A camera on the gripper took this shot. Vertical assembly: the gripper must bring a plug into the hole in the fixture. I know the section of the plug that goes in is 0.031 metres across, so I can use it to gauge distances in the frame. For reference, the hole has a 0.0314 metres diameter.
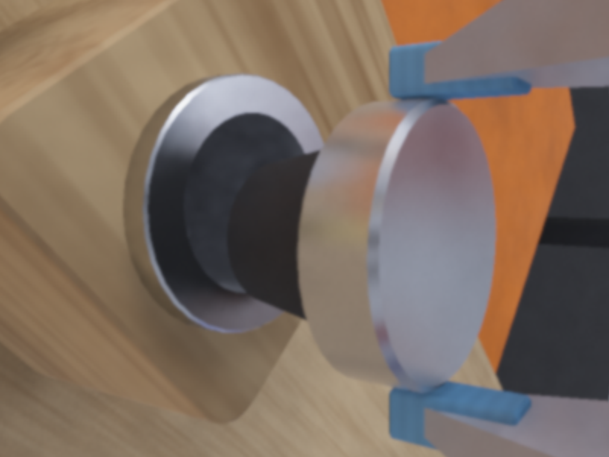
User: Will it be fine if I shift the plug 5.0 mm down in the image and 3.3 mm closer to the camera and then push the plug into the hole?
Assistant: No. That move goes the wrong way. Shift the plug 5.0 mm up in the image and 3.3 mm closer to the camera. Then push it straight in.
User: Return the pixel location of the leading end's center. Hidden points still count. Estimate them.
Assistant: [279, 231]
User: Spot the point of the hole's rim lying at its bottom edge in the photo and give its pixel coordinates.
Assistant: [251, 292]
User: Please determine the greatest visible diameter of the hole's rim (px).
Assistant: 181
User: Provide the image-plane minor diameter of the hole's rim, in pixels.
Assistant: 128
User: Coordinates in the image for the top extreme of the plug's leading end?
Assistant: [284, 162]
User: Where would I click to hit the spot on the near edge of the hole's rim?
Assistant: [184, 196]
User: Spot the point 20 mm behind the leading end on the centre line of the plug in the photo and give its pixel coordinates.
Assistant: [376, 237]
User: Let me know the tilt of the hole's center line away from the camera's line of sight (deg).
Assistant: 47
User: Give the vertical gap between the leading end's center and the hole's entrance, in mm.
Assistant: 2.5
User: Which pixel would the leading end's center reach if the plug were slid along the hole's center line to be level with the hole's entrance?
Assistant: [268, 231]
